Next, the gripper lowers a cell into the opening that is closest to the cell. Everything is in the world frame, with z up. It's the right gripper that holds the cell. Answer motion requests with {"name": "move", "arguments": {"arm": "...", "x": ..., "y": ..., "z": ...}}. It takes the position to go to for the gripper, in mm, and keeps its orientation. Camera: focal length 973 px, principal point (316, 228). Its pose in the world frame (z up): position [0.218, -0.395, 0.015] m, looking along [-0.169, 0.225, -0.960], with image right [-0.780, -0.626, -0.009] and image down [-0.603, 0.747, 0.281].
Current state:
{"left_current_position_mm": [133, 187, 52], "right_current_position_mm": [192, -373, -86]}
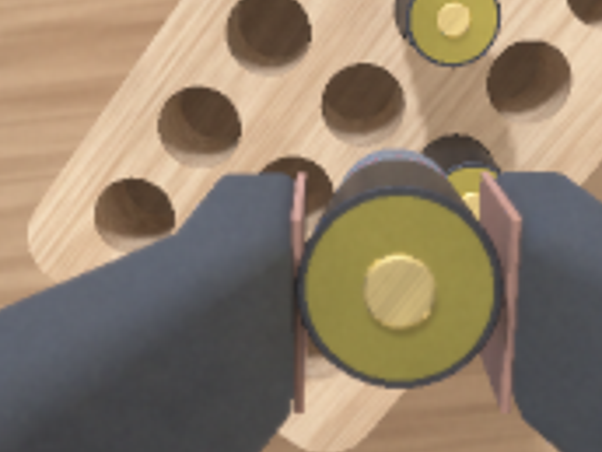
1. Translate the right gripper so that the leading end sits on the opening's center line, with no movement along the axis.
{"name": "move", "arguments": {"arm": "right", "x": 196, "y": -375, "z": -86}}
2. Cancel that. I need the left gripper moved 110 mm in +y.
{"name": "move", "arguments": {"arm": "left", "x": 133, "y": 297, "z": 52}}
